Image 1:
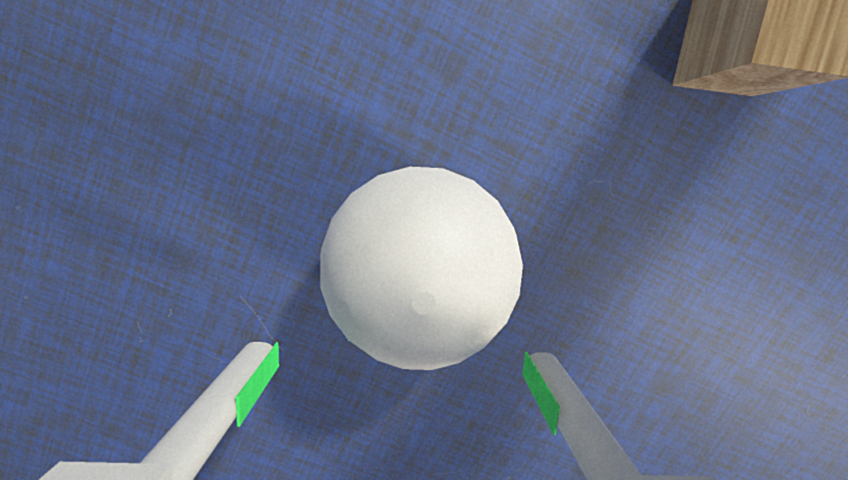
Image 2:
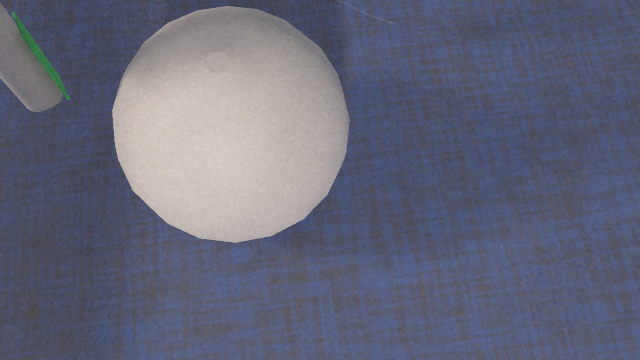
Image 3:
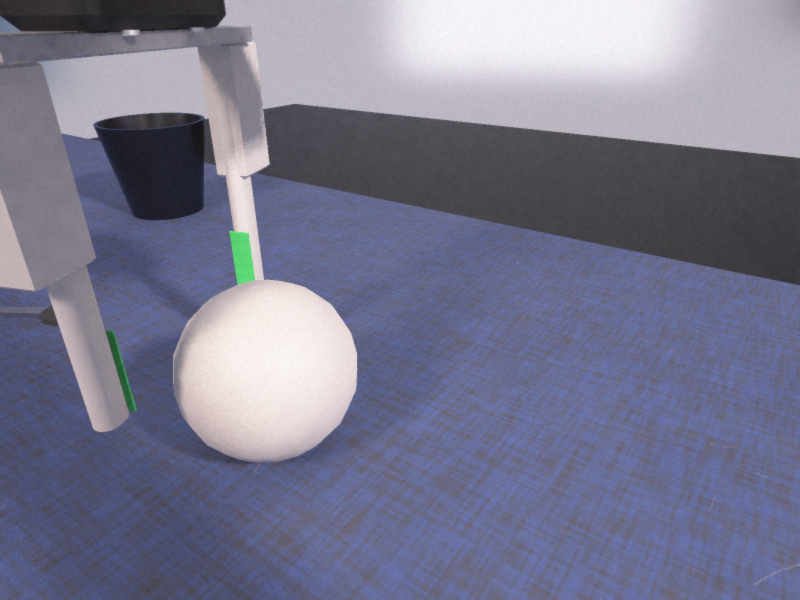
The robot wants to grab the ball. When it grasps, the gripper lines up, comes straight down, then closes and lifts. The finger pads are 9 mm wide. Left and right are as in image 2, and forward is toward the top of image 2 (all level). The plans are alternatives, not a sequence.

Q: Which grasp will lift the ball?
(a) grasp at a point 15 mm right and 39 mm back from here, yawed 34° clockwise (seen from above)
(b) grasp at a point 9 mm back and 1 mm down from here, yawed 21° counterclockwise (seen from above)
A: (a)
